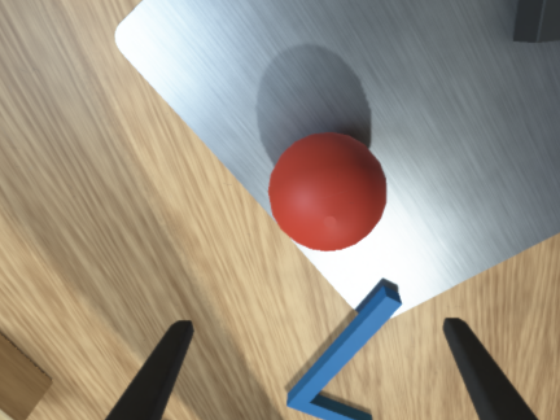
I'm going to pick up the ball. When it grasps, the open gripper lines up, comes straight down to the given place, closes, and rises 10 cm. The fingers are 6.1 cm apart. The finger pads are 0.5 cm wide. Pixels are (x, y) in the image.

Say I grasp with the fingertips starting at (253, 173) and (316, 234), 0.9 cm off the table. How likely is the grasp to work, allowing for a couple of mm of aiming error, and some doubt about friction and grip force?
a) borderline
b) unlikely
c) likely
b
